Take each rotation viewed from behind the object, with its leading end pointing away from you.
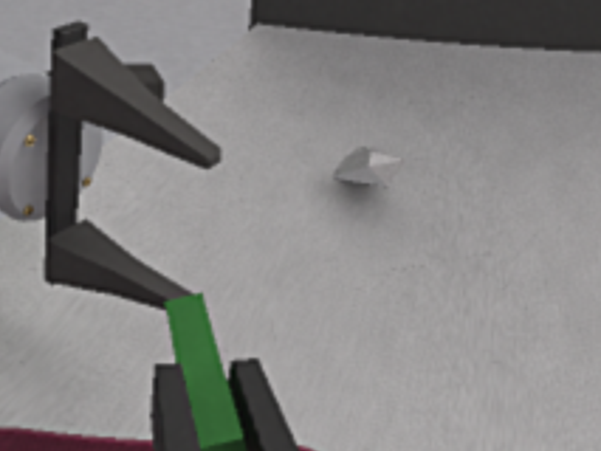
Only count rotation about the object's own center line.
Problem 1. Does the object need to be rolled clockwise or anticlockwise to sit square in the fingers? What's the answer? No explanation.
Clockwise
